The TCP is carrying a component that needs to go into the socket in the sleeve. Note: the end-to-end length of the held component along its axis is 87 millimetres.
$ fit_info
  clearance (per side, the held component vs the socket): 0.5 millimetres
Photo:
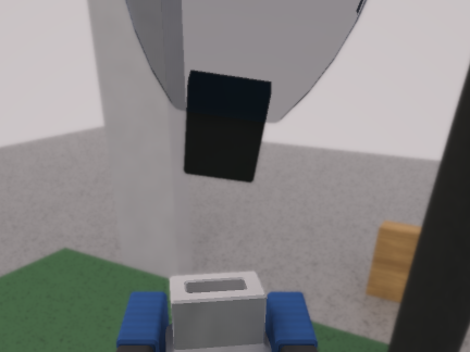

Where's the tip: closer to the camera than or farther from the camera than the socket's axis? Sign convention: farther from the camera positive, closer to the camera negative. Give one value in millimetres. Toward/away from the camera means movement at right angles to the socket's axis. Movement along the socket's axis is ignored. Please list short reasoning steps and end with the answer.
Tip at [219, 172], socket at [216, 284]
Gap along the axis ≈ 20.4 mm
Pushed straight in, it lands at [219, 304]
Its miss has a component of 19.4 px closer to the camera
Scale that way ≈ 3.01 px/mm
Offset = 19.4 / 3.01 = 6.4 mm
=> -6.4
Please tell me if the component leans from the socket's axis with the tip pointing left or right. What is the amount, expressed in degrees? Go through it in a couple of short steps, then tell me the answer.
Tip at [219, 172]
10 mm back along its center line: [228, 96]
If it were straight, that would be at [218, 86]
The difference has a component of 9.4 px right
At about 8.57 px/mm, that's 9.4 / 8.57 = 1.1 mm
Its top leans asin(1.1 / 10) = 6° that way, so its tip points left
=> left, 6 degrees
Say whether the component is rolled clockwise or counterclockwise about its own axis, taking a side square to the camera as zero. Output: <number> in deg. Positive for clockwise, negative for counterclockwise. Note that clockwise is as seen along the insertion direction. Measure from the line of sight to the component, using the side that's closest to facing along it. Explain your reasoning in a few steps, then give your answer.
Across its tip, its midline runs from [186, 167] to [251, 176]
Square to the camera, that would run from [186, 167] to [251, 176]
So it's rolled about 0°
=> 0
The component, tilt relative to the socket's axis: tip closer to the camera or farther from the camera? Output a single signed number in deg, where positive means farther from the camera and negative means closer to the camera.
21
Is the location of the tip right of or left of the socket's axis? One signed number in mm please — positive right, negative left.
0.5
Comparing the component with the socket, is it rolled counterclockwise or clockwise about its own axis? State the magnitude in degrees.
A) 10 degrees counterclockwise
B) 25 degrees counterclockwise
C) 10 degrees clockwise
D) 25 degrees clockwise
C
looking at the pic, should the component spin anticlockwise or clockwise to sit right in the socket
anticlockwise
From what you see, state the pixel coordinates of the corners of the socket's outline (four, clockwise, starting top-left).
[185, 281], [244, 277], [248, 288], [186, 292]
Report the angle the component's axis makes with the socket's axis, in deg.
22 degrees
